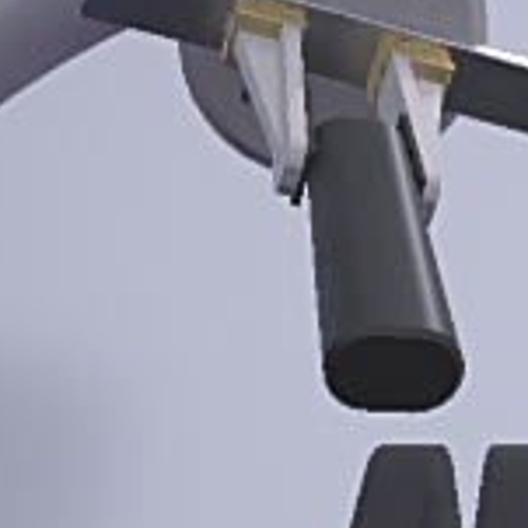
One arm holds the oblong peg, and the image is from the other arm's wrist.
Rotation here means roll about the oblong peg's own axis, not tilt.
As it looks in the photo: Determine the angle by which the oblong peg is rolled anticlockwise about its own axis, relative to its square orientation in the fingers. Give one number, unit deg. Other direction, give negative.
11
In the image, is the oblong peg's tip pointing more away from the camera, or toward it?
toward
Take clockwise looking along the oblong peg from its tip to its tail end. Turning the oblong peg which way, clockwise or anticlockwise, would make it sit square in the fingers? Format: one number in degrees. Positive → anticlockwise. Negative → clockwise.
-11
